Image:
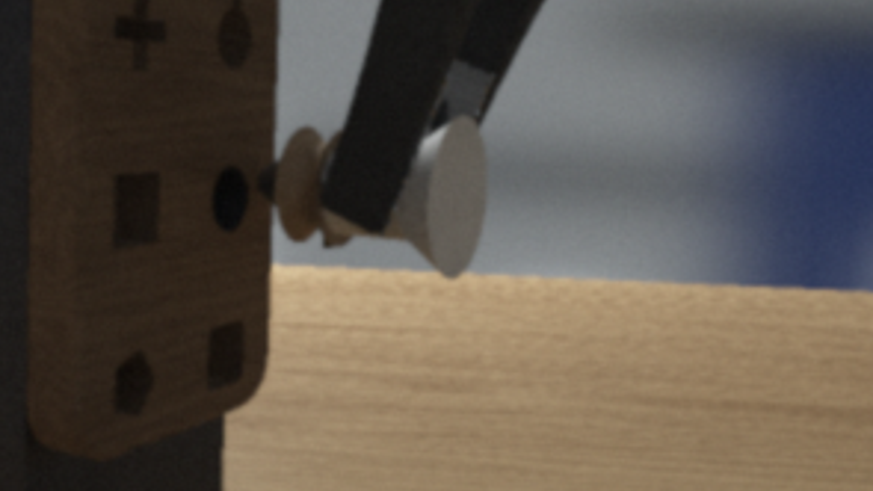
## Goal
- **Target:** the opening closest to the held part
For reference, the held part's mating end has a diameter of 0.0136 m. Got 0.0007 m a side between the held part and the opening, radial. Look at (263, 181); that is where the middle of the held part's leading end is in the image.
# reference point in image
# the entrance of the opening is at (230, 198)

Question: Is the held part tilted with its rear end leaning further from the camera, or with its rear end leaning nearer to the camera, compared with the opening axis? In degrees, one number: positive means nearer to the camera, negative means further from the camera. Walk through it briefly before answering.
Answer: If it were straight, the held part would be seen about 59° from end-on
It's seen about 60° from end-on
Its rear end leans 60 - 59 = 1° further from the camera, so its tip points nearer to the camera
Answer: -1

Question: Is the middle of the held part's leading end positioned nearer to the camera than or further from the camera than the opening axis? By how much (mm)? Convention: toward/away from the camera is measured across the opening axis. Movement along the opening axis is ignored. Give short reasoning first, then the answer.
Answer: Tip at (263, 181), opening at (230, 198)
Gap along the axis ≈ 1.9 mm
Pushed straight in, it lands at (256, 180)
Its miss has a component of 24.5 px further from the camera
Scale that way ≈ 2.33 px/mm
Offset = 24.5 / 2.33 = 10.5 mm
Answer: further, 10.5 mm

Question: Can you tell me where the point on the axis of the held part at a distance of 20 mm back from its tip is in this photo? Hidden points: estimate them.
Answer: (340, 187)

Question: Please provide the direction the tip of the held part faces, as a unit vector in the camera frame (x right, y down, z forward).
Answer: [-0.84, -0.08, 0.53]

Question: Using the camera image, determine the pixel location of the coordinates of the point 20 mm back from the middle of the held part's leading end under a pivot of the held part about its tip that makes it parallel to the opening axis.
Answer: (339, 187)
